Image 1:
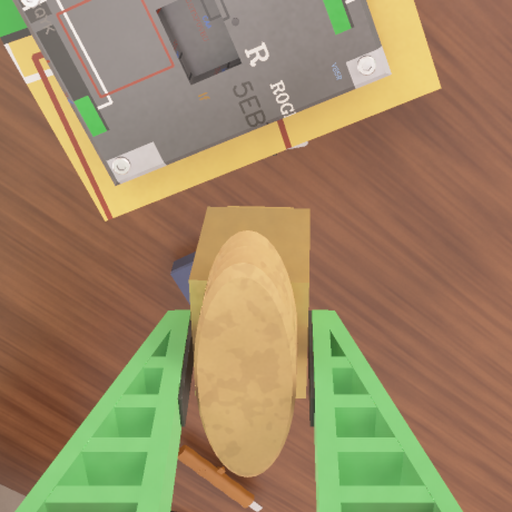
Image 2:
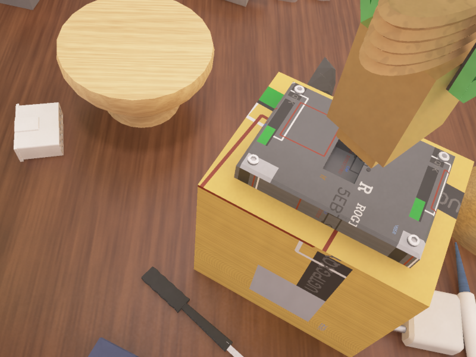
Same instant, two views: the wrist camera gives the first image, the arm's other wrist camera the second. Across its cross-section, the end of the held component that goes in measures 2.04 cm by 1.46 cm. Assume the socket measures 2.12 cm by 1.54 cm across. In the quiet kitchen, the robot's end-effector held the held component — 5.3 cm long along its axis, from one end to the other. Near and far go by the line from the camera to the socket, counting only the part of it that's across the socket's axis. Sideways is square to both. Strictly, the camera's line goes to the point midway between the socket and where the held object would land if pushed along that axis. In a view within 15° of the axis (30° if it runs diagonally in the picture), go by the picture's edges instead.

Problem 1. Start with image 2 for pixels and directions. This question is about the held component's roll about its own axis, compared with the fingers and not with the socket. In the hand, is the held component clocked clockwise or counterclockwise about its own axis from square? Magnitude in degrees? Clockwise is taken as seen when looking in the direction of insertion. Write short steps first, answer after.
Across its tip, its midline runs from [359, 122] to [392, 152]
Square in the fingers, that would run from [358, 123] to [393, 152]
So it's rolled about 1° clockwise
=> 1 degree clockwise
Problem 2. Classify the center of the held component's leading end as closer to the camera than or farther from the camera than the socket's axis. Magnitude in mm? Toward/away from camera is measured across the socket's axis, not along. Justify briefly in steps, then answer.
Image 2: tip at [375, 137], socket at [347, 159]
Image 1: tip at [261, 246], socket at [199, 37]
Let g be the gap along the axis, d the offset away from image 2's camera, and s the offset to the right in image 2
s ≈ 5.1 mm
In image 2 it looks 9.7 mm out along the axis: 0.63 g + 0.77 d - 0.01 s = 9.7
In image 1 it looks 36.3 mm out along the axis: 0.24 g - 0.69 d - 0.68 s = 36.3
Solving: g = 60.3 mm, d = -36.7 mm
=> 36.7 mm closer
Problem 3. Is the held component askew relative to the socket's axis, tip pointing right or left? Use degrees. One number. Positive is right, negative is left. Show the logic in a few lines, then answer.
Tip at [375, 137]
30 mm back along its center line: [415, 61]
If it were straight, that would be at [418, 63]
The difference has a component of 3.4 px left
At about 4.18 px/mm, that's 3.4 / 4.18 = 0.8 mm
Its tail end leans asin(0.8 / 30) = 2° that way, so its tip points right
=> 2
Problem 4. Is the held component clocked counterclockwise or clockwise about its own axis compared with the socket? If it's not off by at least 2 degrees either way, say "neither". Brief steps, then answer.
Across its tip, its midline runs from [359, 122] to [392, 152]
Matched to the socket, that would run from [354, 128] to [397, 147]
So it's rolled about 23° clockwise
=> clockwise
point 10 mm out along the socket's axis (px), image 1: [196, 46]
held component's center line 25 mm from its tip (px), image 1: [254, 301]
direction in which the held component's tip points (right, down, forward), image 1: [0.03, -0.55, 0.84]
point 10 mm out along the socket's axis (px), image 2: [353, 146]
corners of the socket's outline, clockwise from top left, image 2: [340, 136], [370, 150], [354, 184], [322, 168]
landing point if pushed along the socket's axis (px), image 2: [324, 225]
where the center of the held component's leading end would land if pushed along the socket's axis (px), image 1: [267, 153]
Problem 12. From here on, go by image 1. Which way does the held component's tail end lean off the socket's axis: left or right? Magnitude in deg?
1 degree left
